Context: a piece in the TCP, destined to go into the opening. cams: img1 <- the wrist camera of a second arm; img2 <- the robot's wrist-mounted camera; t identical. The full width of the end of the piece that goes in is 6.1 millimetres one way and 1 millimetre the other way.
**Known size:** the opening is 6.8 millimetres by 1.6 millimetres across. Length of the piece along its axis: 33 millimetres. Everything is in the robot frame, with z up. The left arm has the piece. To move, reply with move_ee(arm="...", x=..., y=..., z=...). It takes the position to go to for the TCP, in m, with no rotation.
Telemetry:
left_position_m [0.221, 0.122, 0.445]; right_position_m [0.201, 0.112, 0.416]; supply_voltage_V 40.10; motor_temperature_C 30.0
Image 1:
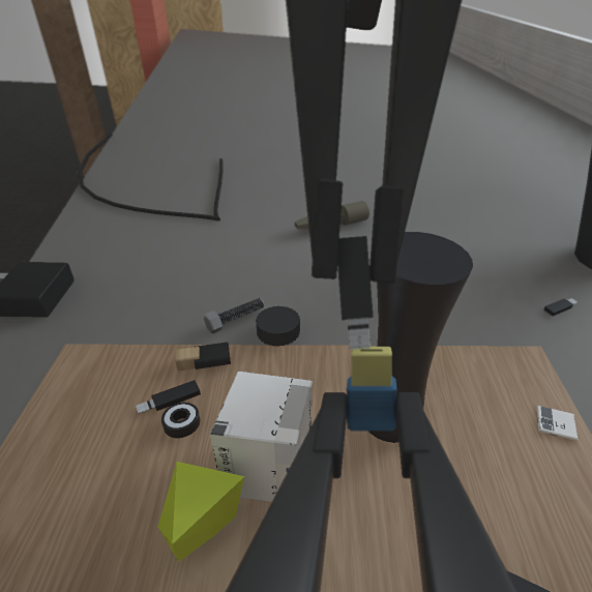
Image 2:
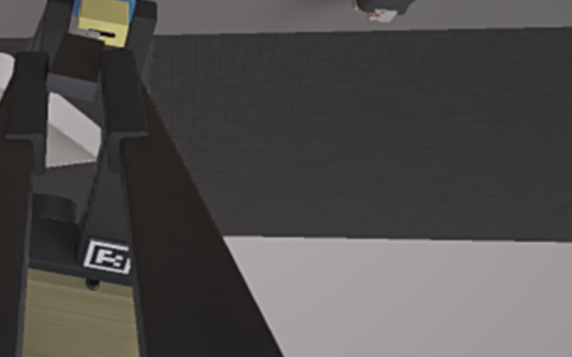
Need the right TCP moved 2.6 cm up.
move_ee(arm="right", x=0.201, y=0.112, z=0.442)
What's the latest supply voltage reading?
40.10 V
